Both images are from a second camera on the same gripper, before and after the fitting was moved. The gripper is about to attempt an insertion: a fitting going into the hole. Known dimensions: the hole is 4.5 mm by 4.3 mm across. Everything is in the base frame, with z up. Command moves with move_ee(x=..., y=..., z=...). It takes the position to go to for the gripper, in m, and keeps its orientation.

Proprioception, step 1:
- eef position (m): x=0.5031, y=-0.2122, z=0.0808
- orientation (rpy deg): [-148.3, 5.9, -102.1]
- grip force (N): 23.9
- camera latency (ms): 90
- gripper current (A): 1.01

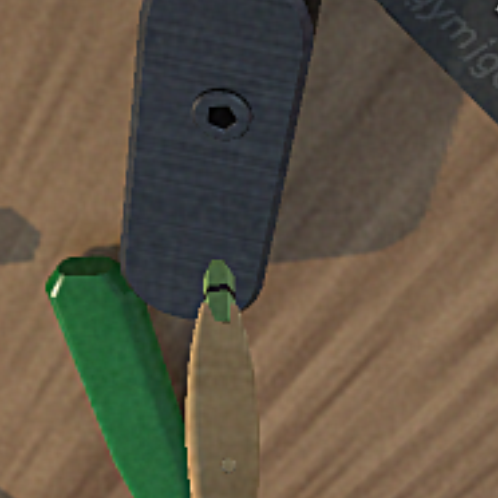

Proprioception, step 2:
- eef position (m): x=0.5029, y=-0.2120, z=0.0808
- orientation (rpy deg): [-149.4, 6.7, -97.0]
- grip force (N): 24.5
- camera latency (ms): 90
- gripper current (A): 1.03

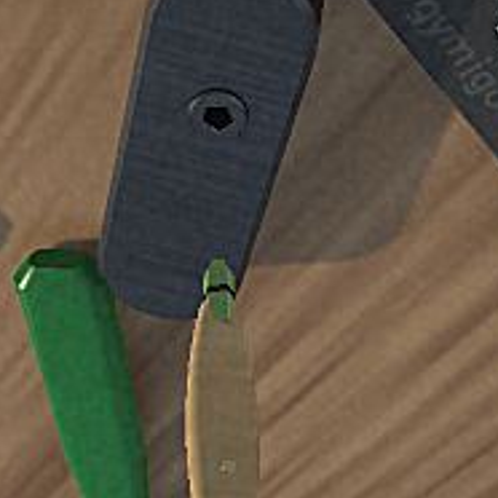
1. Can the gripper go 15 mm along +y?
move_ee(x=0.5029, y=-0.1970, z=0.0808)

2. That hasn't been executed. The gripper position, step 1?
x=0.5031, y=-0.2122, z=0.0808
